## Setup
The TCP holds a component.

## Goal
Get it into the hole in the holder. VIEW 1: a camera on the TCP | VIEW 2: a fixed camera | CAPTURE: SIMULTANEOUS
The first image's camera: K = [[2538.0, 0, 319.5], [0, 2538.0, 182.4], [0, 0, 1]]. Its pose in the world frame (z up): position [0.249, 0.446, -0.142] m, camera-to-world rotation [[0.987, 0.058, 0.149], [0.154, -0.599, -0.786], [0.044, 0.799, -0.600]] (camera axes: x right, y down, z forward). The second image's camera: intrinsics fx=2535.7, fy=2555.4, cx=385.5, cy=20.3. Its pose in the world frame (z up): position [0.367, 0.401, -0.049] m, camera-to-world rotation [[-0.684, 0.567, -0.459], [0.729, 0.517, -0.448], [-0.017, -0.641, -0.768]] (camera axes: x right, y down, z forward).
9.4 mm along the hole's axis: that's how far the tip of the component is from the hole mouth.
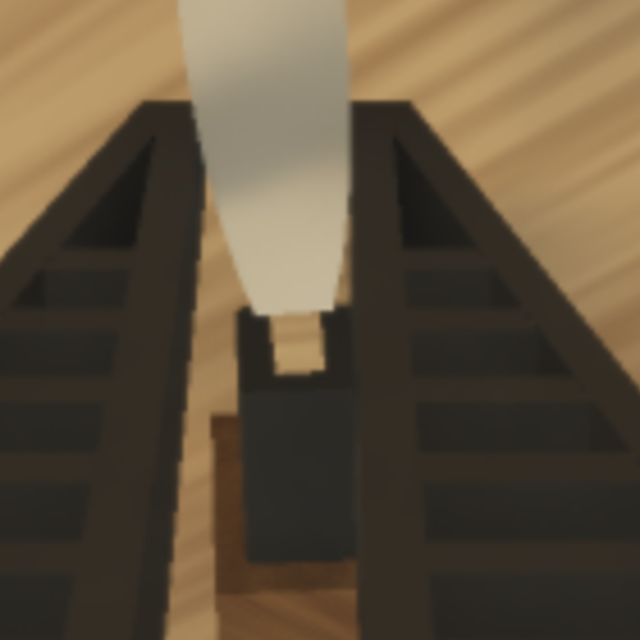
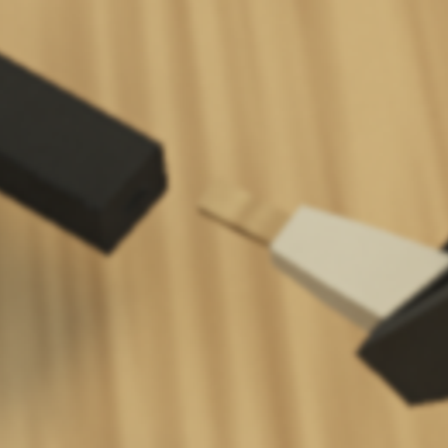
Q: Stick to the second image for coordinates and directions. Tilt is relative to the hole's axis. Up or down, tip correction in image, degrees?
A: Up 3°

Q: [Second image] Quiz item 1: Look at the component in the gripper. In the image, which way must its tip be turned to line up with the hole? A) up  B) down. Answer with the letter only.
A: A

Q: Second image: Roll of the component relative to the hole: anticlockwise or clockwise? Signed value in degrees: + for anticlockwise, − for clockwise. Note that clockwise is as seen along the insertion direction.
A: 1

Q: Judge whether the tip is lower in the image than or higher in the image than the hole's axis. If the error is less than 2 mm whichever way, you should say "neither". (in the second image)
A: higher

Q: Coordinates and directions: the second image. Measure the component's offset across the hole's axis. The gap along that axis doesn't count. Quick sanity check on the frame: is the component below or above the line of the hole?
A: Above

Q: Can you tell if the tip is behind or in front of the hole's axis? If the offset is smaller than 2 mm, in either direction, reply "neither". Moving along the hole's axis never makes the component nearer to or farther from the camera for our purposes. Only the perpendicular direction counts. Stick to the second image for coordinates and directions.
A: in front

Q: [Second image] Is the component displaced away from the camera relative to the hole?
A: No
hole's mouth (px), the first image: (300, 347)
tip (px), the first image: (300, 364)
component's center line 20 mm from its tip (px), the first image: (283, 206)
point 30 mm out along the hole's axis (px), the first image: (298, 111)
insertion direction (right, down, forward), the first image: [0.00, 0.60, 0.80]
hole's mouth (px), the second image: (135, 200)
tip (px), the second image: (207, 194)
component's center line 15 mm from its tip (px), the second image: (340, 262)
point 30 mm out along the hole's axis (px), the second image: (385, 343)
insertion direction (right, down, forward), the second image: [-0.83, -0.42, 0.37]
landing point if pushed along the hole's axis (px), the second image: (129, 151)
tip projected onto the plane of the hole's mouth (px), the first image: (301, 430)

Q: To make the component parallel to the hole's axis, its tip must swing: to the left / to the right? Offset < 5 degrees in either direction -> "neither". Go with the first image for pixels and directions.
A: neither

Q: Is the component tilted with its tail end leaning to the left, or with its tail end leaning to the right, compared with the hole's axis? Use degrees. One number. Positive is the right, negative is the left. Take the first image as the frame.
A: -3
